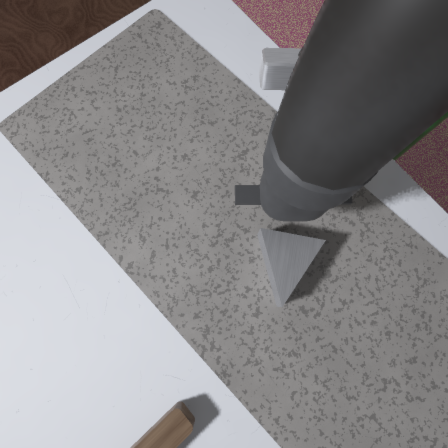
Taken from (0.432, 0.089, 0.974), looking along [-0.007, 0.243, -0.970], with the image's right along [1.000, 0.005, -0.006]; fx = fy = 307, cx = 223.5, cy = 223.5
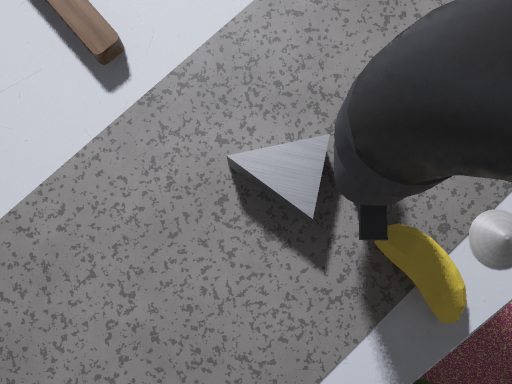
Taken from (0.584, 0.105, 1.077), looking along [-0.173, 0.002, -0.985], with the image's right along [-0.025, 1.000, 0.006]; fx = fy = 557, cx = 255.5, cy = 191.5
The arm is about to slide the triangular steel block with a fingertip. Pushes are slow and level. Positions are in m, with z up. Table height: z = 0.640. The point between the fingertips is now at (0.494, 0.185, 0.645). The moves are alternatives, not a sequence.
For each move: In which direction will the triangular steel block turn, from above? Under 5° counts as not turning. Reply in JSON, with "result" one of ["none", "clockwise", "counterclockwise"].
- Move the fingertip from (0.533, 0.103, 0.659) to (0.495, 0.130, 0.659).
{"result": "none"}
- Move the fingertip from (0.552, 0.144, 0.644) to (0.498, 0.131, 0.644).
{"result": "counterclockwise"}
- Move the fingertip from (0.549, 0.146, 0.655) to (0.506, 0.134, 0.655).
{"result": "counterclockwise"}
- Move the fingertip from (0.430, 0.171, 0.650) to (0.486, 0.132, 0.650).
{"result": "clockwise"}
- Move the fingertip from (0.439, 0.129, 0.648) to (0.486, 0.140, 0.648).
{"result": "clockwise"}
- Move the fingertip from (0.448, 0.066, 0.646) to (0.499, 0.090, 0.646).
{"result": "counterclockwise"}
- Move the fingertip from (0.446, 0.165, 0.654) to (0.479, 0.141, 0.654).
{"result": "clockwise"}
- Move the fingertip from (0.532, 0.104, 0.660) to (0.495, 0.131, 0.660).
{"result": "none"}
